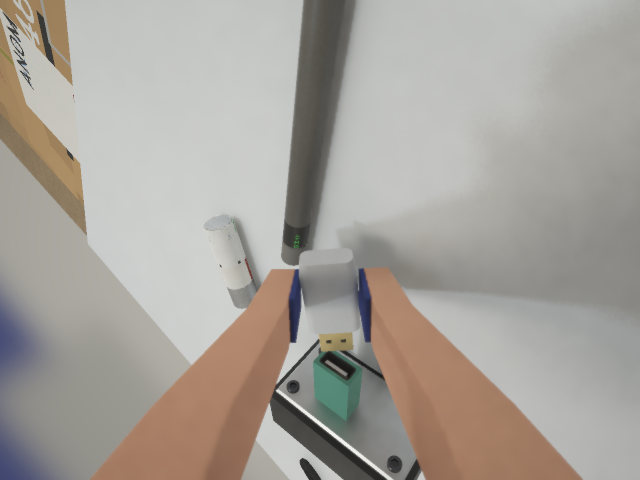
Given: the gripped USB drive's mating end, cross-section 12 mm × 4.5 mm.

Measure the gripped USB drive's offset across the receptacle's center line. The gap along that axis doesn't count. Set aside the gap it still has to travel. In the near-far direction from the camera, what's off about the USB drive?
It's too far from the camera.

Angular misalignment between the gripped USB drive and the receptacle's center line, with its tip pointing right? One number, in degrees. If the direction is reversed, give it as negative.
5.4

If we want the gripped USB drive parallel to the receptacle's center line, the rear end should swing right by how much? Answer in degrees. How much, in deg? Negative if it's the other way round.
5.4

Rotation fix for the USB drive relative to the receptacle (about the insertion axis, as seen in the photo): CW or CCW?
CW

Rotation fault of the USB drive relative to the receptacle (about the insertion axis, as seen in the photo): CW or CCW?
CCW

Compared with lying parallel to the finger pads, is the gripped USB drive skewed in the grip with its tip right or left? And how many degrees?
right, 4.6 degrees

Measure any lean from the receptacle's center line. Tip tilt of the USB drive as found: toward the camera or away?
As found, the tip is tilted 3.8° toward the camera.

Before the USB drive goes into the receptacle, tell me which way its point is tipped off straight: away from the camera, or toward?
Toward

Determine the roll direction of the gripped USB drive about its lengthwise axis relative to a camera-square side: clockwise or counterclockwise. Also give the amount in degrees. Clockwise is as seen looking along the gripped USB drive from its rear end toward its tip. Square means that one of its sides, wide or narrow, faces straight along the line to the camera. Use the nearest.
clockwise, 4.6 degrees

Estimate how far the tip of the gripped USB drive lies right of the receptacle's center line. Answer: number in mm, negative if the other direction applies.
-0.3

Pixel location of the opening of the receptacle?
[337, 365]

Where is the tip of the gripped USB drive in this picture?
[337, 346]

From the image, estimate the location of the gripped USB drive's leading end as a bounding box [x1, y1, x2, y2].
[321, 340, 353, 352]

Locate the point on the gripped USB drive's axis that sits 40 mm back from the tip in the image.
[327, 265]

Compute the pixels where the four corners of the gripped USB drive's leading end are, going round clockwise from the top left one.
[321, 342], [352, 340], [353, 350], [321, 352]

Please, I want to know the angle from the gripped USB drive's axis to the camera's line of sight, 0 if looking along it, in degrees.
37.7 degrees

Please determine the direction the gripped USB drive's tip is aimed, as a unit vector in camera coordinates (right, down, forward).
[0.11, 0.79, 0.61]

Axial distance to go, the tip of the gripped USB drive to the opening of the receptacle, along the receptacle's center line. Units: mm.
7.4 mm

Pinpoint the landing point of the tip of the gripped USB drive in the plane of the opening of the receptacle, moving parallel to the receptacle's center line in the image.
[336, 357]

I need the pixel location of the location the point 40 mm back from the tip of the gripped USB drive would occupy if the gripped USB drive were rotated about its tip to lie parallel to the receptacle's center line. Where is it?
[338, 271]
